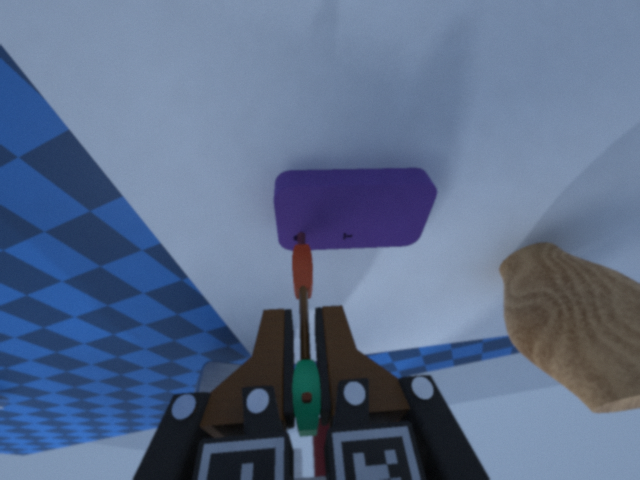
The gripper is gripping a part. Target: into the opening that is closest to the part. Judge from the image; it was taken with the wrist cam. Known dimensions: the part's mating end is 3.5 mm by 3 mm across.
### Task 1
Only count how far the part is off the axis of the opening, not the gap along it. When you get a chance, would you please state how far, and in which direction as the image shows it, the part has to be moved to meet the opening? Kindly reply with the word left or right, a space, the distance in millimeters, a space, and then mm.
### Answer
left 2 mm
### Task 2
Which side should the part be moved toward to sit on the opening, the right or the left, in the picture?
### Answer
left
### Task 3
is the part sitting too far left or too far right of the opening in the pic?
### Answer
too far right
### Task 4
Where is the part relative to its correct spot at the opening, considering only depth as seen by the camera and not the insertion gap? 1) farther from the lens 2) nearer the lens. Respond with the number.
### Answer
2
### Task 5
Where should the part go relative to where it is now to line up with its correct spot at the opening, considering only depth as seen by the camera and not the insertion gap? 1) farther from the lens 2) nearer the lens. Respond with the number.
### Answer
1
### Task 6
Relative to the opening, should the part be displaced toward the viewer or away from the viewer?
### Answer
Away from the viewer
